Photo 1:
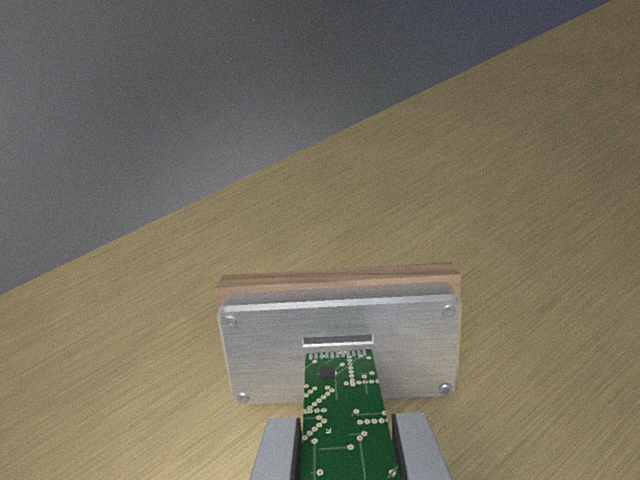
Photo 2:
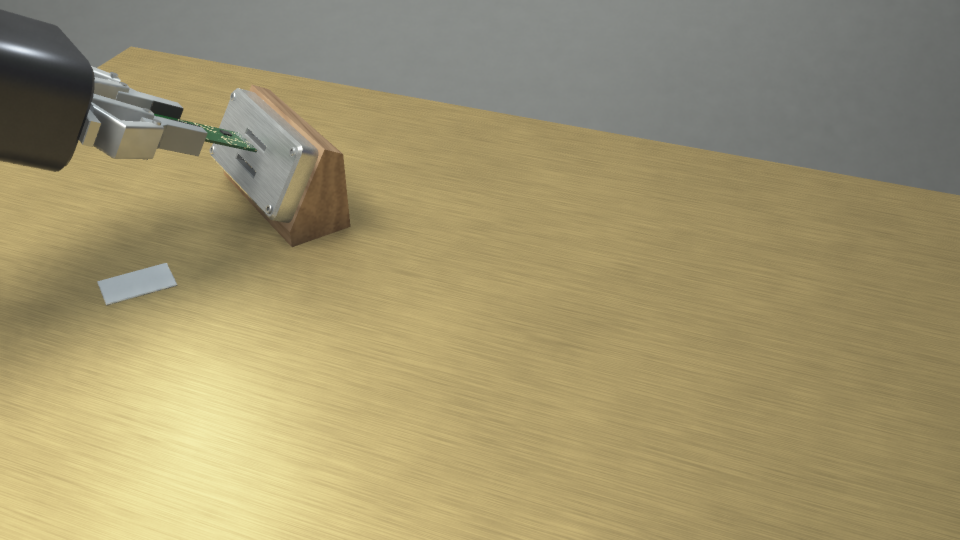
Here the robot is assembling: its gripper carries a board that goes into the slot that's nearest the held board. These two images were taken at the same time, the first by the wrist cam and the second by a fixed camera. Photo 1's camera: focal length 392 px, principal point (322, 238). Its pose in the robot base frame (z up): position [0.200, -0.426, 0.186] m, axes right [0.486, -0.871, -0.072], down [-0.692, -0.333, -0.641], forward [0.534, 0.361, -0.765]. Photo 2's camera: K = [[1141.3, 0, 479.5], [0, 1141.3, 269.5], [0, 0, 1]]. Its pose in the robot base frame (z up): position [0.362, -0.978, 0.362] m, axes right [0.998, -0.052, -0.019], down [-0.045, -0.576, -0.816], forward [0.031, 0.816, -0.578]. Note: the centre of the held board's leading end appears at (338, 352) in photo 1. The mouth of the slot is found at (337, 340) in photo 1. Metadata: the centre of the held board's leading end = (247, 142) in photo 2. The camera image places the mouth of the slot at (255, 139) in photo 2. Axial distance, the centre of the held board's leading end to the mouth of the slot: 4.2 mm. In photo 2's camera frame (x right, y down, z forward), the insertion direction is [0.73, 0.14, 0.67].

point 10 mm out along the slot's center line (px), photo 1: (338, 356)
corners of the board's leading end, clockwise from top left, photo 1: (305, 353), (371, 348), (371, 352), (305, 356)
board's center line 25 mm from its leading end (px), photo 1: (342, 400)
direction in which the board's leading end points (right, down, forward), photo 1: [-0.02, -0.34, 0.94]
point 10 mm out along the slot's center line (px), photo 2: (240, 136)
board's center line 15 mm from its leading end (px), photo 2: (225, 137)
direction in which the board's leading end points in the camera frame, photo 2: [0.71, 0.11, 0.69]
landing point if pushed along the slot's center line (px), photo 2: (253, 144)
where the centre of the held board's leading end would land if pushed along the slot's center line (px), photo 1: (338, 346)
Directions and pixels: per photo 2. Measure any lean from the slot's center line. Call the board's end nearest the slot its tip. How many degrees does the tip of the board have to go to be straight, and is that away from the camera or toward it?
2°, toward the camera
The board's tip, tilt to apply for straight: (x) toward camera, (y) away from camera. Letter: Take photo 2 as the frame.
x
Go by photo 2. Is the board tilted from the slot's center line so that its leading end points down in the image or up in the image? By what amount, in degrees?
1° up
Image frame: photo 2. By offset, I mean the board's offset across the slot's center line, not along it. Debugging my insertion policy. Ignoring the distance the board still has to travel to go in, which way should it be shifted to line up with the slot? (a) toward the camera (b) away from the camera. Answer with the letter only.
a
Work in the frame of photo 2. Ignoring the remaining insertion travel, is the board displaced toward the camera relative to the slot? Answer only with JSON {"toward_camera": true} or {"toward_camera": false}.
{"toward_camera": false}
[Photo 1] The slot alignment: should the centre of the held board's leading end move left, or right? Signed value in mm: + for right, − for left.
0
